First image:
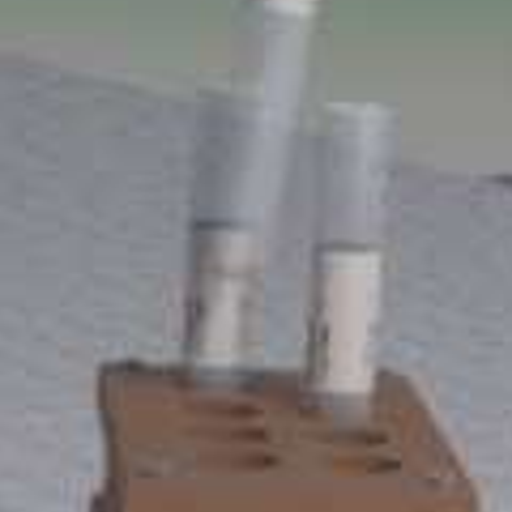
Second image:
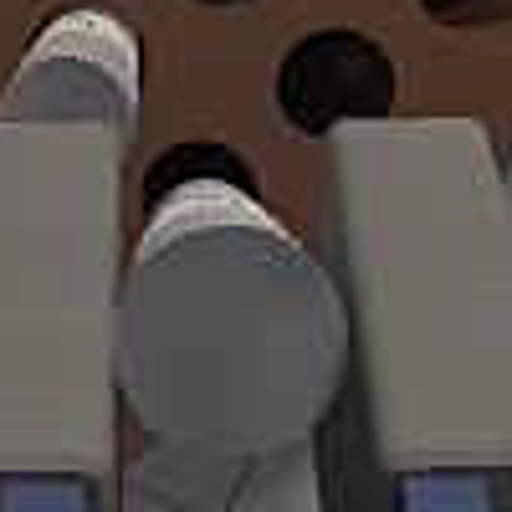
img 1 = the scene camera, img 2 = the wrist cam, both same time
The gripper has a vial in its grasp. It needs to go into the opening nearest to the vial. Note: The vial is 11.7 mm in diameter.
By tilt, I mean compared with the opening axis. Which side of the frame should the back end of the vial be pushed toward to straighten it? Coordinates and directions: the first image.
Left
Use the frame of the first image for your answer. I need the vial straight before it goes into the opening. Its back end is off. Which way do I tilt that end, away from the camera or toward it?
Away from the camera.
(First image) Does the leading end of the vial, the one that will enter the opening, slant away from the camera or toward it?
away
